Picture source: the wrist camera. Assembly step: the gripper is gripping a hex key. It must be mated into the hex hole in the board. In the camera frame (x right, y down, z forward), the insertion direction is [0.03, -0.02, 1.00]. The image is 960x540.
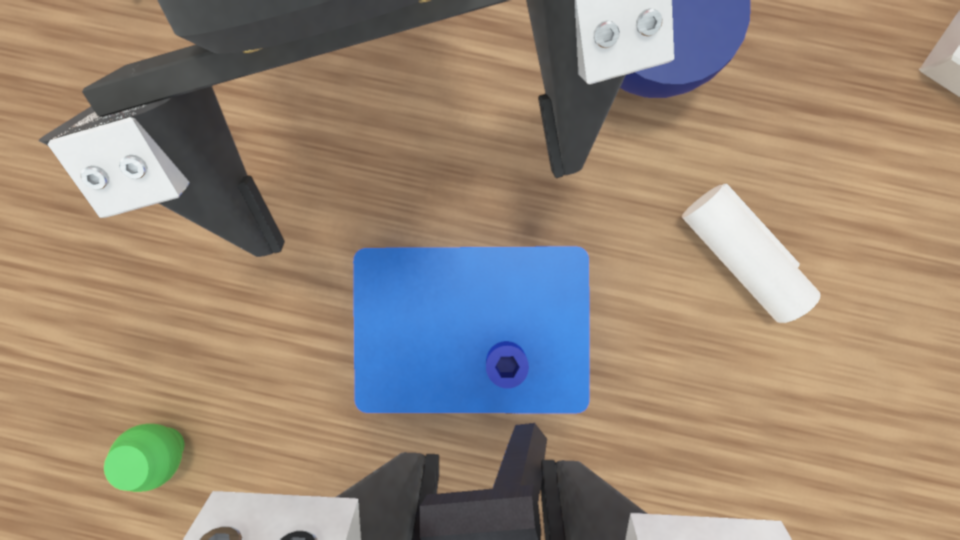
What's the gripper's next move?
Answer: Tilt the hex key's tail end 9° right, pivoting on its leading end. Turn it 9° clockwise, as seen from its tail end. Shift the hex key 1.8 mm left and 1.5 mm toward the top of the picture. Then slide it straight in.
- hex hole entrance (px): (507, 367)
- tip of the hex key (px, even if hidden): (527, 440)
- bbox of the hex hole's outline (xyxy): [495, 356, 519, 378]
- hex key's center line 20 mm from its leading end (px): (518, 478)
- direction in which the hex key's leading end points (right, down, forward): [0.17, -0.02, 0.98]
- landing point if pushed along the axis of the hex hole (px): (513, 371)
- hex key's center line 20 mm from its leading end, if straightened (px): (536, 479)
